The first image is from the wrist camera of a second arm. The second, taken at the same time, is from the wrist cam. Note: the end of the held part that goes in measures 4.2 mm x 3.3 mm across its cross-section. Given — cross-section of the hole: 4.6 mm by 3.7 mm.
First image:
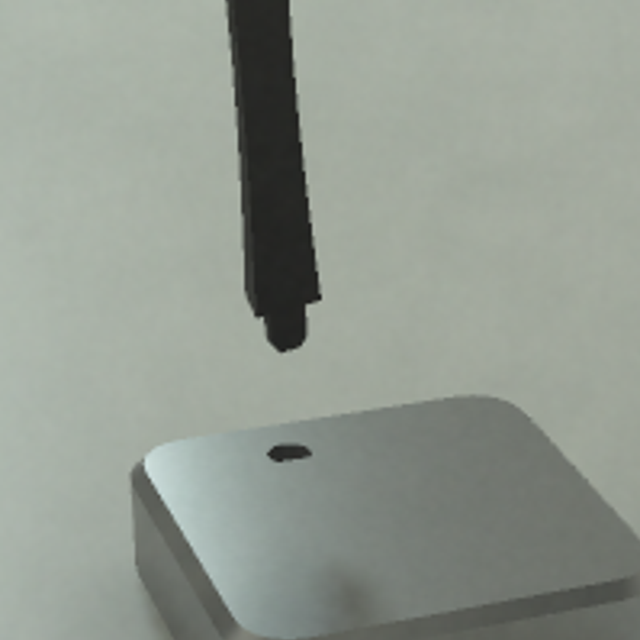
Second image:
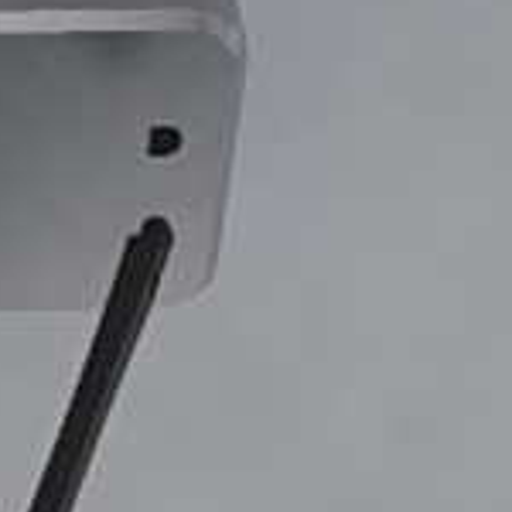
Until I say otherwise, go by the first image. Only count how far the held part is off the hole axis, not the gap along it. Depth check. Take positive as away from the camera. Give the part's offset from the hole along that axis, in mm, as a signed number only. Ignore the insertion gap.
-2

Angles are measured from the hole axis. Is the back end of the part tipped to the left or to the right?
left

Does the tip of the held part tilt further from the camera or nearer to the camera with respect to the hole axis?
further

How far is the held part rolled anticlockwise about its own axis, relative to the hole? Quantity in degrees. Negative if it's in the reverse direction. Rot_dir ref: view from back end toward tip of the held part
0

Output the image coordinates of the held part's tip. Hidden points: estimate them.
(287, 345)

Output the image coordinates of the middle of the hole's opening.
(289, 453)

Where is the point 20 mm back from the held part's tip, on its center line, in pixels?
(274, 192)

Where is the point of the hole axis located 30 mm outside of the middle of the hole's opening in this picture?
(282, 176)

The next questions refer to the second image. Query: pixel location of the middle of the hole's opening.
(161, 141)

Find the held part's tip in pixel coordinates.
(157, 226)

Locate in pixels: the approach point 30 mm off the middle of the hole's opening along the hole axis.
(192, 358)

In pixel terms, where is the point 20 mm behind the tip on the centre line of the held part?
(110, 351)

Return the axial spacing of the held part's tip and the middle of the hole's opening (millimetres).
13

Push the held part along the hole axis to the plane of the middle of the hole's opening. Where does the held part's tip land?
(145, 138)

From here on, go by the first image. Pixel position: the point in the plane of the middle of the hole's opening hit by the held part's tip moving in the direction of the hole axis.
(290, 461)

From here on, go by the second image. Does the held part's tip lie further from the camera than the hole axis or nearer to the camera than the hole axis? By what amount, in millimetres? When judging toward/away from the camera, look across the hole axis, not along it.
1 mm nearer
